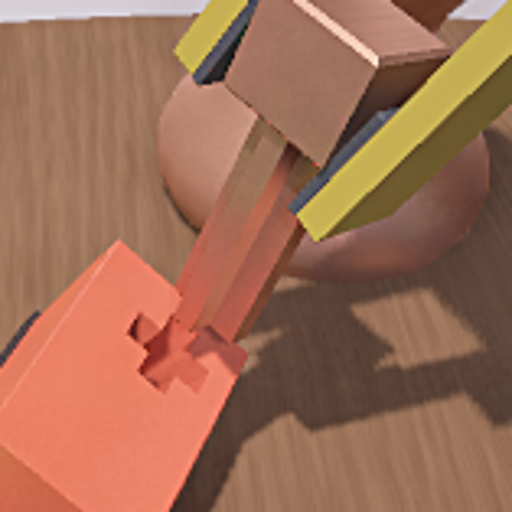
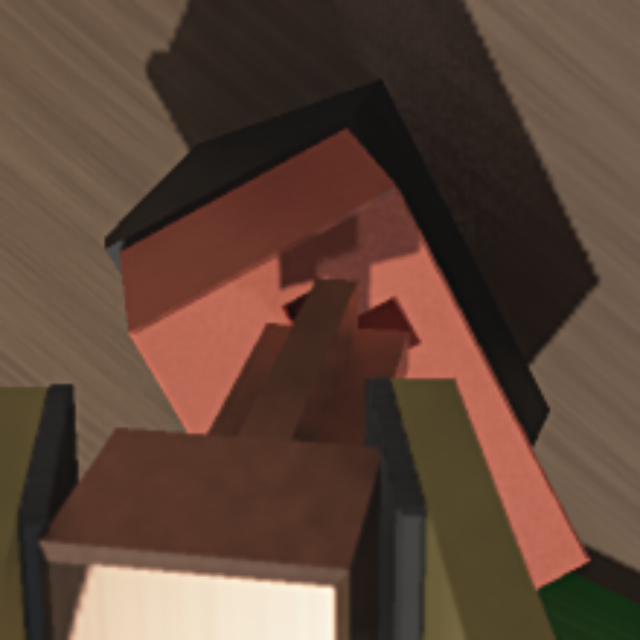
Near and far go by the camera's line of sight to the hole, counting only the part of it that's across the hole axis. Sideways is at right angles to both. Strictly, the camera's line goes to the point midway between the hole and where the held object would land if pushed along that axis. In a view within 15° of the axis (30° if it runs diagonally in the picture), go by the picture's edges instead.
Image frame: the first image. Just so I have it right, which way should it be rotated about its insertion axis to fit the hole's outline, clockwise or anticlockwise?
Anticlockwise
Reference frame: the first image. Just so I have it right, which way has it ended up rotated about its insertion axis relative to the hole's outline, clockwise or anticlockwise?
Clockwise
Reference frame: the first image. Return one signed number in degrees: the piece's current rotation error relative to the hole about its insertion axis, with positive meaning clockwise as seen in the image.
27
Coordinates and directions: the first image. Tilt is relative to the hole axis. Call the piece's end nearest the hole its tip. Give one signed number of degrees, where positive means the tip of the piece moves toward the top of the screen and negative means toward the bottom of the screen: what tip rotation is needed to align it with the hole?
19
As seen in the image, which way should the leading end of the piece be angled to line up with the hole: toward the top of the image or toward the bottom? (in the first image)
top
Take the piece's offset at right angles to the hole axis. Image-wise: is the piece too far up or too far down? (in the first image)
Too far up
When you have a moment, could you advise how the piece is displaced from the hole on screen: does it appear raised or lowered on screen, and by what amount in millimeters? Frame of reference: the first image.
Raised, 1.0 mm
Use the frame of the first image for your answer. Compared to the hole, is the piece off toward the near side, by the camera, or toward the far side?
Toward the far side, 5.3 mm.
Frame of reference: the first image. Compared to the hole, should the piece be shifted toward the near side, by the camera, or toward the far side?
Toward the near side, 5.3 mm.
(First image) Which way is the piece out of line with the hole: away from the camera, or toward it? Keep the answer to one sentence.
It is out of line away from the camera.
